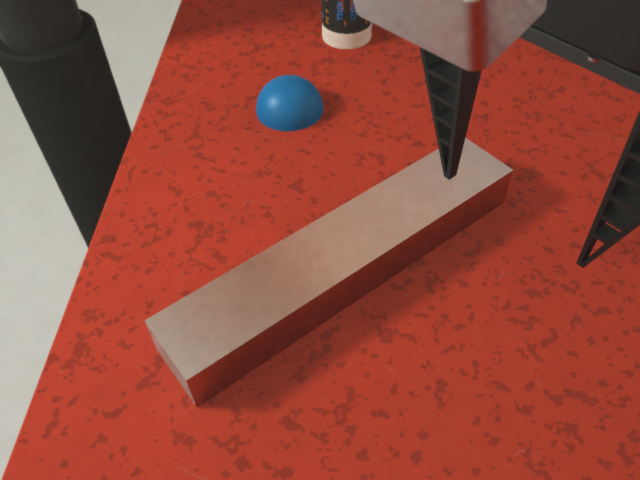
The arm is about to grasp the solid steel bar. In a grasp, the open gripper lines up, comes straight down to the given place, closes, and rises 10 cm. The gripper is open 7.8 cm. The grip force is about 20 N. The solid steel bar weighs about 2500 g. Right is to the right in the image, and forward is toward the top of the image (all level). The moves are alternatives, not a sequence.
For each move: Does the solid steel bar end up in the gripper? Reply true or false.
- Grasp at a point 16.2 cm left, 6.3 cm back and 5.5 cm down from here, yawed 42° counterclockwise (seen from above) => false
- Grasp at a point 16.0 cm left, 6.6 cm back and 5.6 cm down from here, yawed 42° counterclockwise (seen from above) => false
